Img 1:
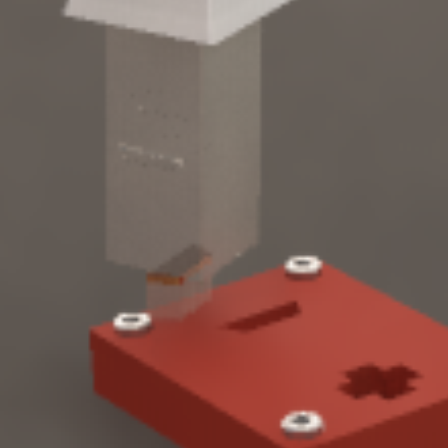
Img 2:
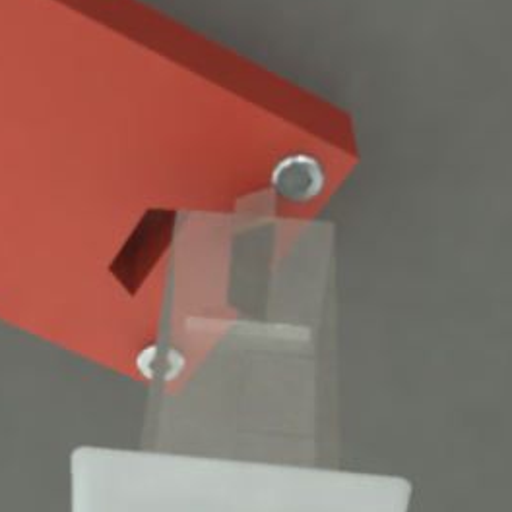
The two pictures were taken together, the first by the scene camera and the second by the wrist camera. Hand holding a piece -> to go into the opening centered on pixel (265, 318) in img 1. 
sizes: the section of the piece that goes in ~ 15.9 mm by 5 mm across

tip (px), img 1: (182, 306)
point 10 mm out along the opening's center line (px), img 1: (261, 264)
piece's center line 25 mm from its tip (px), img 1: (183, 170)
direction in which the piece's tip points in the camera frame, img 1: [-0.01, 0.94, 0.34]
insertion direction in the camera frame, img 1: [0.07, 0.94, 0.33]
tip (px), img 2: (251, 233)
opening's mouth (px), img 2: (144, 247)
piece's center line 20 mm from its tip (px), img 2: (245, 333)
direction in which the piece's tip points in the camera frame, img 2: [0.12, -0.62, 0.78]
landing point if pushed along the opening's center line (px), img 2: (251, 225)
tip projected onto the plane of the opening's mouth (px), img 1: (183, 315)
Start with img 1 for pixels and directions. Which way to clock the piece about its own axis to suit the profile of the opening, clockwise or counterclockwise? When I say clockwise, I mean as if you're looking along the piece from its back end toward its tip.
clockwise
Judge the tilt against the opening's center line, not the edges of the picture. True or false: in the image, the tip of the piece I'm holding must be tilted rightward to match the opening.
True
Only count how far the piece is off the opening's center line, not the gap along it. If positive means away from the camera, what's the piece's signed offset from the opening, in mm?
+4 mm
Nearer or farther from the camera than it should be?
farther
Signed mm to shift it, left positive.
-14 mm
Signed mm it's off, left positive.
14 mm
